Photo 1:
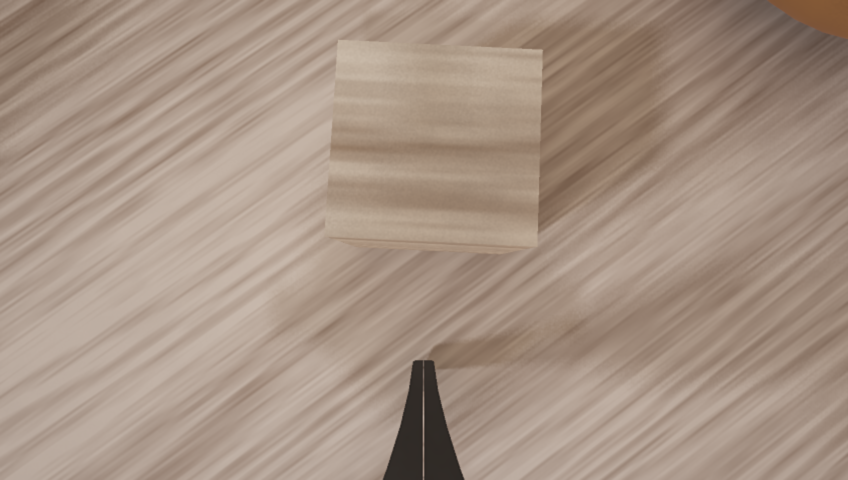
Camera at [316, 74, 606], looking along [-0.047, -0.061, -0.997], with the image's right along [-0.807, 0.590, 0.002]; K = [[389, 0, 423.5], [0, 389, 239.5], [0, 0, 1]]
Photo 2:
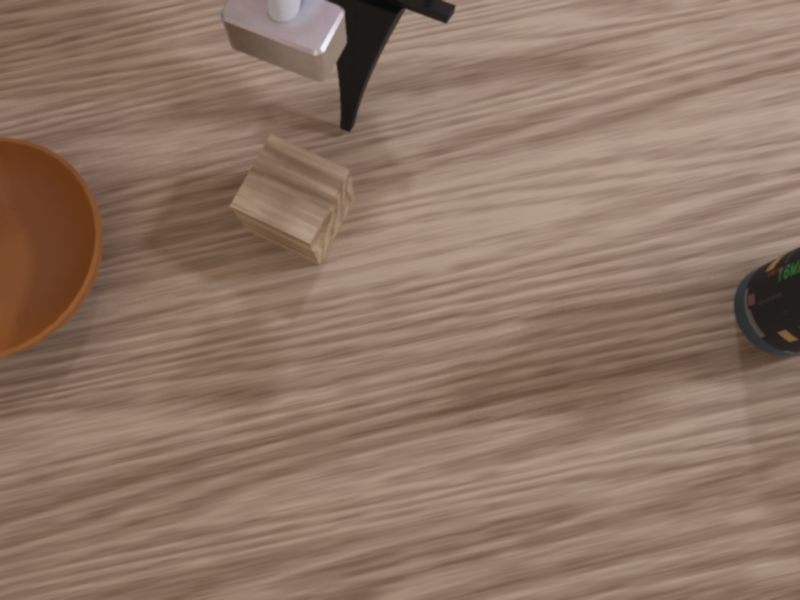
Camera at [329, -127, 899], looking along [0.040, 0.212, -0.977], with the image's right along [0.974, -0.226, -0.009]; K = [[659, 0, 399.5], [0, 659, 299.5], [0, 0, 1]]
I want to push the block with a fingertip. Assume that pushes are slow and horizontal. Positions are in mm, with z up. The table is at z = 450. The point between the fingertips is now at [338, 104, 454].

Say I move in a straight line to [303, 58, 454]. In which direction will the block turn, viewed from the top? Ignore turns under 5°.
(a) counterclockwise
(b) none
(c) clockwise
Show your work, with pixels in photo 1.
The push goes from [423, 366] to [426, 216].
In photo 1, it goes mostly up.
The center of mass is at [433, 165]. Projected to the push's height, it's at [431, 180].
The push's line passes through the center of mass.
Pushing up, through the center of mass, slides it with almost no turn.
Answer: b
